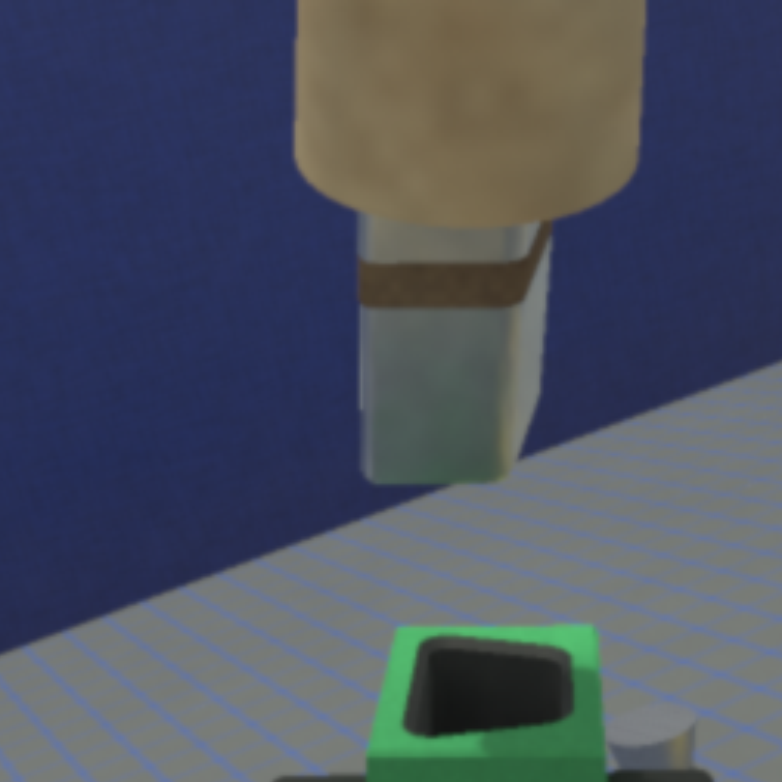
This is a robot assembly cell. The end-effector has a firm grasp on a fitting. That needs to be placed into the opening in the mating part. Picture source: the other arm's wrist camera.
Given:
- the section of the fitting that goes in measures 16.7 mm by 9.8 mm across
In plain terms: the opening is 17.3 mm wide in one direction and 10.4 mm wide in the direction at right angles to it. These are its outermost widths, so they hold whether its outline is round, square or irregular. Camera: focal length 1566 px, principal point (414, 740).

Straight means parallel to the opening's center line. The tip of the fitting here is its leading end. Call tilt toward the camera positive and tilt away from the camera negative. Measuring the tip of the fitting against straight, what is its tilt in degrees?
-17.1°
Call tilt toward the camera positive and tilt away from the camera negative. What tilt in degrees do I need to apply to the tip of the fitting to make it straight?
+17.1°
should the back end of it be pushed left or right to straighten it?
left
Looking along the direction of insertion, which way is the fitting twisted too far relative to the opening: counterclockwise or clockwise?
clockwise
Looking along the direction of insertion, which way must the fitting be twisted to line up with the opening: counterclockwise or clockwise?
counterclockwise
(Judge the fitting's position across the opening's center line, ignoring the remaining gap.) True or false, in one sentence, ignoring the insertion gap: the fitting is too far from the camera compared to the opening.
True, it is too far from the camera.
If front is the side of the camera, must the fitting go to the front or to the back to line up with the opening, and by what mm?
To the front, 1.1 mm.
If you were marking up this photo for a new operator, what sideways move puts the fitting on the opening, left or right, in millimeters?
Right, 2.1 mm
